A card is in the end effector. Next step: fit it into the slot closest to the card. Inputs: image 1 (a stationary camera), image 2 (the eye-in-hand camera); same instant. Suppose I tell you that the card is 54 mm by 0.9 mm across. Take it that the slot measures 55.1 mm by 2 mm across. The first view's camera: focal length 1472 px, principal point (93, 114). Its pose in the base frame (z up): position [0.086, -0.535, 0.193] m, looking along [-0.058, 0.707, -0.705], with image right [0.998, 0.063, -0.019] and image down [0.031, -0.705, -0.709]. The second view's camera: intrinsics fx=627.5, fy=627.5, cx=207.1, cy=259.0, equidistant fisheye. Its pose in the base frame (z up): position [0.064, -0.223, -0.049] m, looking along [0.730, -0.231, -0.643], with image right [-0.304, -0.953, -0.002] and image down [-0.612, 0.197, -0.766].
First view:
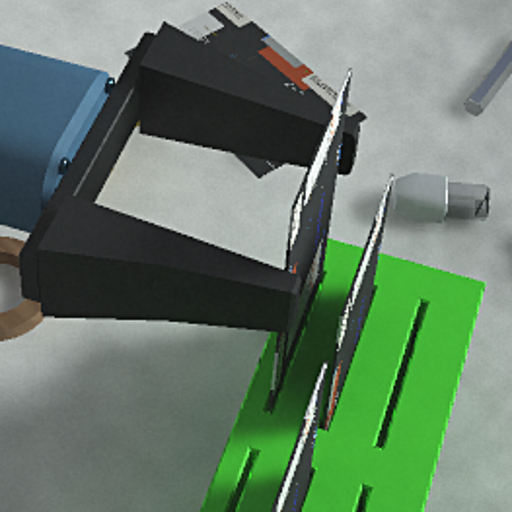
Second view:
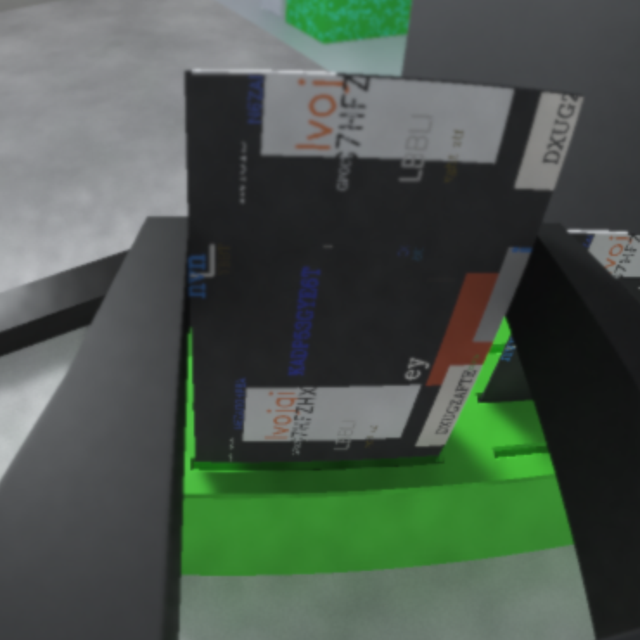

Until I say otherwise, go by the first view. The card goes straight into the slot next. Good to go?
Yes. It's lined up and straight, so push it straight in.
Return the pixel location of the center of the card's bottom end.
(297, 335)
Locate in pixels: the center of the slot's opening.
(296, 338)
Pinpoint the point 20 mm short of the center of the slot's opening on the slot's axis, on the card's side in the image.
(301, 296)
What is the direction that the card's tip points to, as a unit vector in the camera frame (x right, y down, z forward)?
[0.02, 0.71, 0.71]
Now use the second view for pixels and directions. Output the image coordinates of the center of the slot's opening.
(321, 463)
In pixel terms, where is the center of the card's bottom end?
(320, 459)
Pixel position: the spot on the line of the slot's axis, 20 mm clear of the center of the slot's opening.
(335, 409)
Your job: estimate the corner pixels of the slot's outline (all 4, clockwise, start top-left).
(195, 460), (438, 453), (440, 461), (194, 468)
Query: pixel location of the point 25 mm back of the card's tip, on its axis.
(338, 388)
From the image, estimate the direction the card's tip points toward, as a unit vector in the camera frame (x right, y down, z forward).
[0.00, 0.77, 0.64]
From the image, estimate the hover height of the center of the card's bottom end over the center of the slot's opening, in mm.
1.2
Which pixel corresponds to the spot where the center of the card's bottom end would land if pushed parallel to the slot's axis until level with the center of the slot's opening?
(320, 462)
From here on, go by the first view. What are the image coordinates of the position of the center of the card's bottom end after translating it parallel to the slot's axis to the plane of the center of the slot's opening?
(296, 337)
